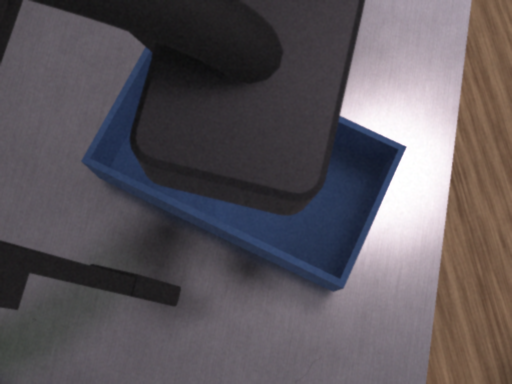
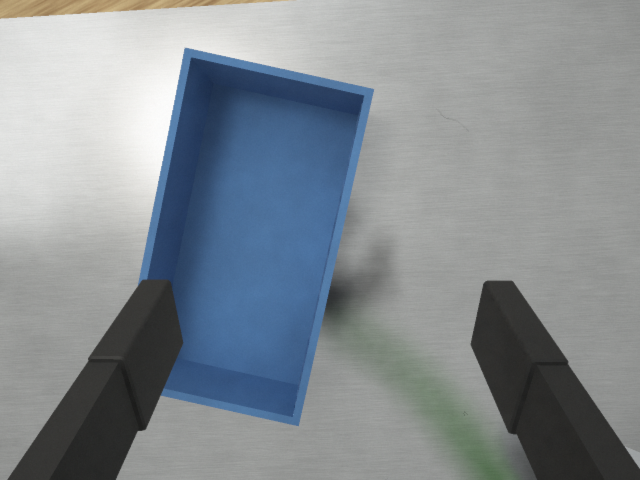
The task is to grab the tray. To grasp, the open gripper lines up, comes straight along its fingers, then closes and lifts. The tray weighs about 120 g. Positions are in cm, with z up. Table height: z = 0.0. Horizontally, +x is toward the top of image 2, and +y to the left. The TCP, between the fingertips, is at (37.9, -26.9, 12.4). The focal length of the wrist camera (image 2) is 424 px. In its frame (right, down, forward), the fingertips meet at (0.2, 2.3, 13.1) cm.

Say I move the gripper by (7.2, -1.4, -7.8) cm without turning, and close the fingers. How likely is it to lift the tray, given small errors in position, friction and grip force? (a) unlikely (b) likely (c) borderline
c

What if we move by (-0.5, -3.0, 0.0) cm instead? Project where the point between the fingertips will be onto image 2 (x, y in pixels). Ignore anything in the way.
(422, 330)

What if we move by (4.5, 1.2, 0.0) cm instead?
(286, 167)
